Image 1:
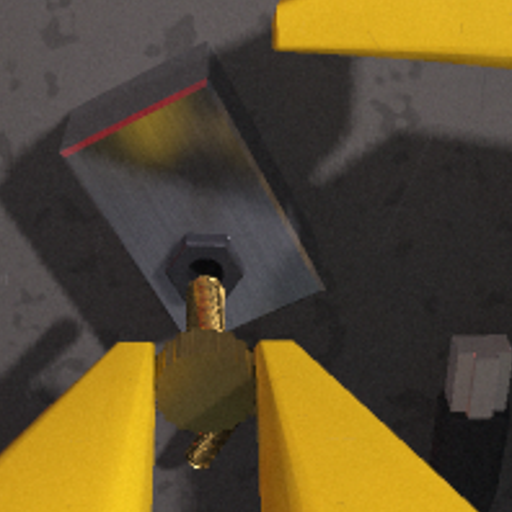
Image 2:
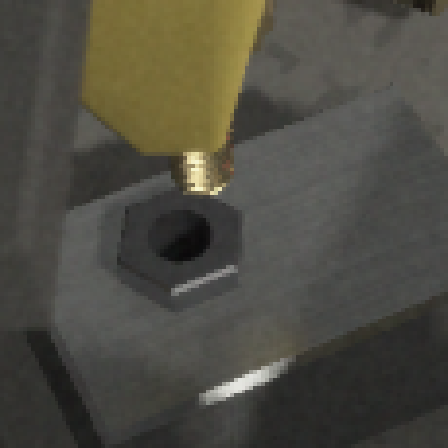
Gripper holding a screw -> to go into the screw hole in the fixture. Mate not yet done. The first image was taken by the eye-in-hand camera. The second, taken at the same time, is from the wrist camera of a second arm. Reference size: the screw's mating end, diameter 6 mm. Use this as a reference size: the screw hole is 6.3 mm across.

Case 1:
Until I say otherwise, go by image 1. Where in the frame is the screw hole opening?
[204, 274]

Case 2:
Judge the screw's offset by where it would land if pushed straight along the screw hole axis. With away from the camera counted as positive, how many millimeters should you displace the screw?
3 mm

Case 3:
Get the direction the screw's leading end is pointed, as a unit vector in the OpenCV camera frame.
[-0.01, -0.63, 0.78]

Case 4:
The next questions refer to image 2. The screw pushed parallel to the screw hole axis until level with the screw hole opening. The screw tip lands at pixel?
[208, 236]

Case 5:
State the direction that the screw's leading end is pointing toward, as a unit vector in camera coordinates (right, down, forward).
[0.05, 0.59, 0.80]

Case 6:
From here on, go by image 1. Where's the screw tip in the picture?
[204, 291]

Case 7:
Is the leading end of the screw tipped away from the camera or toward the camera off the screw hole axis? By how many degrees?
0 degrees

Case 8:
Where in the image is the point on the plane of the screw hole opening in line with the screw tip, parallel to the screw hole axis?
[204, 260]

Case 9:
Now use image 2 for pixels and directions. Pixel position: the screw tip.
[202, 171]

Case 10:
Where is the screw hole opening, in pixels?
[180, 235]
